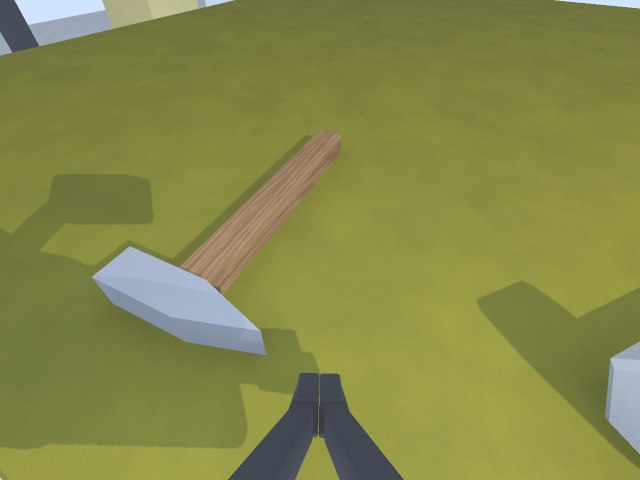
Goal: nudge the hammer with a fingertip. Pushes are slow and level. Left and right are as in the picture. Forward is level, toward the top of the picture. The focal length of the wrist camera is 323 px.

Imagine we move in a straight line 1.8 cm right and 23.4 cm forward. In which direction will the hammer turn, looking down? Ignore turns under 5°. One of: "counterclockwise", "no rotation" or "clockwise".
no rotation
